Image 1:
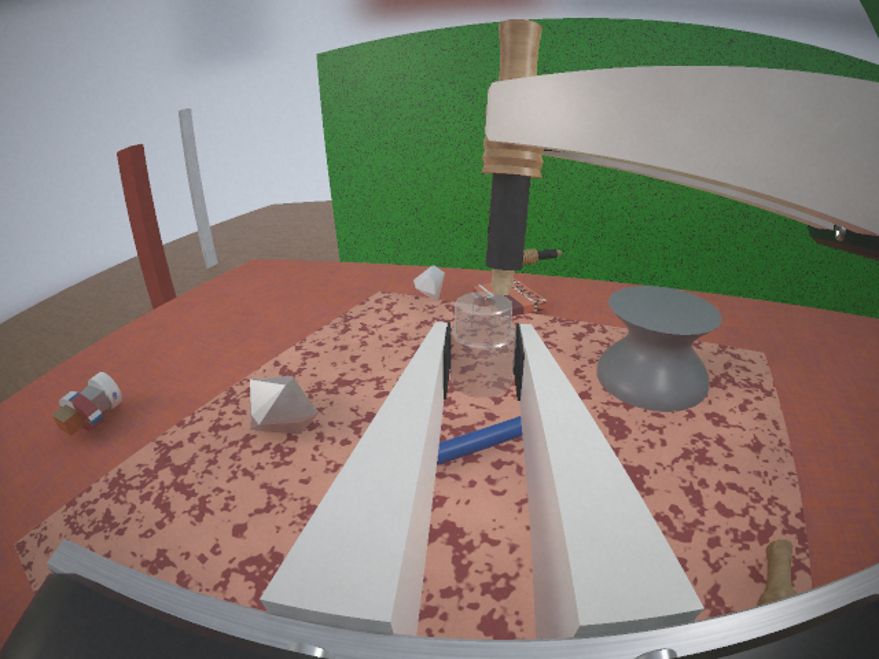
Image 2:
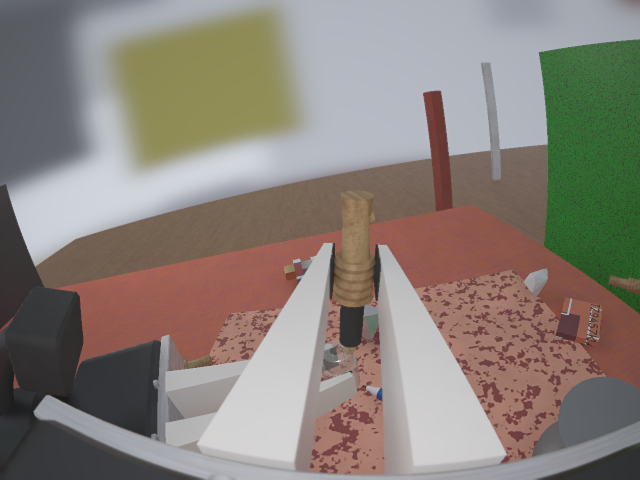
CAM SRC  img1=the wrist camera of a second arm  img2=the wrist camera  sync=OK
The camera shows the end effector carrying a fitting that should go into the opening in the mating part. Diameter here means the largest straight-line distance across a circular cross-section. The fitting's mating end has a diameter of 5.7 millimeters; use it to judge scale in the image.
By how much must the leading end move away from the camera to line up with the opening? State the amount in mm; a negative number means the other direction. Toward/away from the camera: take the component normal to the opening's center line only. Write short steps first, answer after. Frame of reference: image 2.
Image 2: leading end at (349, 351), opening at (336, 350)
Image 1: leading end at (501, 293), opening at (484, 301)
Let g be the gap along the axis, d the offset away from image 2's camera, and s the offset to the right in image 2
s ≈ 5.7 mm
In image 2 it looks -1.9 mm out along the axis: 0.71 g + 0.7 d - 0.02 s = -1.9
In image 1 it looks 4.5 mm across the axis (right is positive): -0.96 d + 0.28 s = 4.5
Solving: g = 0.5 mm, d = -3.0 mm
Answer: +3.0

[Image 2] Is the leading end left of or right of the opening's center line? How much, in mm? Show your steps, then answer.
Leading end at (349, 351), opening at (336, 350)
Gap along the axis ≈ 0.4 mm
Pushed straight in, it lands at (349, 352)
Its miss has a component of 12.7 px right
Scale that way ≈ 2.21 px/mm
Offset = 12.7 / 2.21 = 5.7 mm
Answer: Right, 5.7 mm
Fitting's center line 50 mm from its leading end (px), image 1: (516, 104)
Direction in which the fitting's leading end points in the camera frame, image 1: [-0.06, 0.95, 0.32]
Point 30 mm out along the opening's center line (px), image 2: (325, 298)
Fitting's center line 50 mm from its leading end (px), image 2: (355, 252)
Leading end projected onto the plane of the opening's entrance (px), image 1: (501, 295)

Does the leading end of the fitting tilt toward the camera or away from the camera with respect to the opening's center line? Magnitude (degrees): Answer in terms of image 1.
Toward, 9°

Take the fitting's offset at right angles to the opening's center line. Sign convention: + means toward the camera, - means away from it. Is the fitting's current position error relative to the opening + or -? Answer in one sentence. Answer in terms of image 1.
The error is -.

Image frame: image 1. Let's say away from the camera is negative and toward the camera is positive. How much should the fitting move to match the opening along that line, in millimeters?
+4.8 mm
